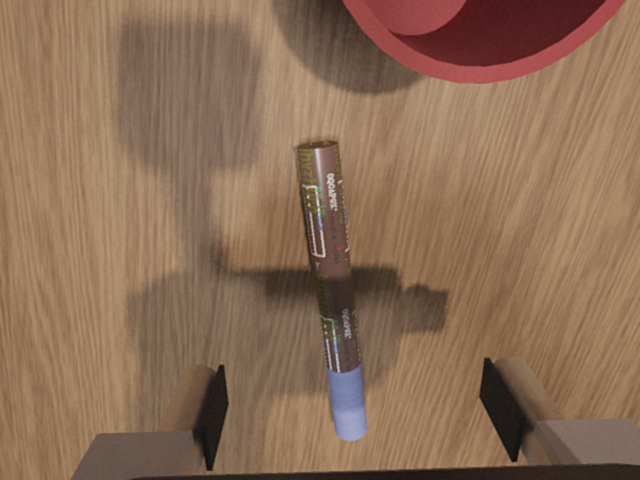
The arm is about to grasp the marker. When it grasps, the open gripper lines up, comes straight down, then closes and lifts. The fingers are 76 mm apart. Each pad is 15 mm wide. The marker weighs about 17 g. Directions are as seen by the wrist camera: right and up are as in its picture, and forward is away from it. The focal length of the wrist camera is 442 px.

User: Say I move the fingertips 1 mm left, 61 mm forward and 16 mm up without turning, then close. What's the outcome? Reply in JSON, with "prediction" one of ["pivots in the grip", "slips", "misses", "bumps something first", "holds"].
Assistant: {"prediction": "holds"}

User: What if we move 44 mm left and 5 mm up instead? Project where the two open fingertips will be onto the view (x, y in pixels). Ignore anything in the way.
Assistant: [78, 367] and [333, 360]

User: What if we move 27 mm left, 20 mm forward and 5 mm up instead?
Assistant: [161, 349] and [382, 343]

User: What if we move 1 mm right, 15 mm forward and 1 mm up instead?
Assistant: [238, 367] and [467, 361]
